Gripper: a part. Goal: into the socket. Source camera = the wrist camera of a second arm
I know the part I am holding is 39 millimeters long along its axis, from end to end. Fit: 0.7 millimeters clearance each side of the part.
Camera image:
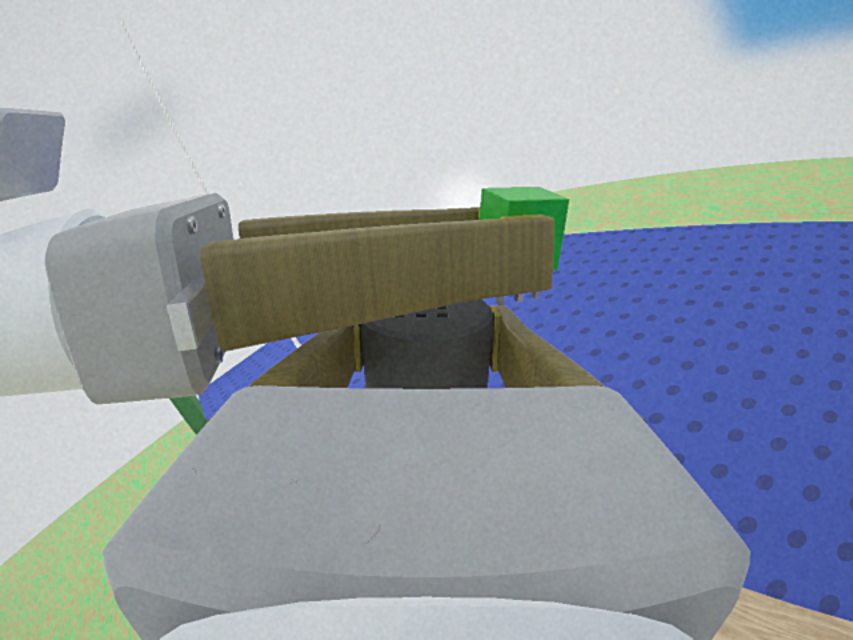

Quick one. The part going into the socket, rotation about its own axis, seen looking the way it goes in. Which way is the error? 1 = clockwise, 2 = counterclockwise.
2
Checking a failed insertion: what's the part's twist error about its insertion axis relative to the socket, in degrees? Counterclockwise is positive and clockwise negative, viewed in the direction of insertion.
23.8°
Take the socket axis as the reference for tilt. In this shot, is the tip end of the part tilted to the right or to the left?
It's tilted to the left.
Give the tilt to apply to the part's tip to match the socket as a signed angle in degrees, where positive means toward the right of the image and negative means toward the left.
+3.0°
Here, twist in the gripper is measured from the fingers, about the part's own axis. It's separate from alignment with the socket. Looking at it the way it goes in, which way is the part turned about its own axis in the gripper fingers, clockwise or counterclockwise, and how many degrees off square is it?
12.2° counterclockwise
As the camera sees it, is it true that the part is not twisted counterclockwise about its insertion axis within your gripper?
No
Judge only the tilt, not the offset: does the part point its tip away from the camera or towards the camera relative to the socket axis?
Away
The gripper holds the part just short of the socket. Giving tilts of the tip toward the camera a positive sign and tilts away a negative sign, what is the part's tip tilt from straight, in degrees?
-6.5°
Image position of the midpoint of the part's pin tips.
[512, 295]
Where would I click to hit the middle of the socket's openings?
[421, 310]
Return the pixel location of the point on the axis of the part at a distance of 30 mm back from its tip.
[522, 218]
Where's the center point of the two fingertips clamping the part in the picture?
[529, 243]
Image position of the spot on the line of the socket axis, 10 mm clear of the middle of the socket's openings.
[420, 285]
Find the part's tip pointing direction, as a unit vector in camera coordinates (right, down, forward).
[-0.04, 0.86, 0.51]
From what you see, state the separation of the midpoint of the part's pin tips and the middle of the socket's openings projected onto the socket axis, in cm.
0.70 cm
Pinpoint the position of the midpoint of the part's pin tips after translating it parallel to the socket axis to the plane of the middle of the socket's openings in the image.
[510, 313]
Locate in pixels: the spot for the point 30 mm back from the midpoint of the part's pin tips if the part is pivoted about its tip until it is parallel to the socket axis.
[517, 215]
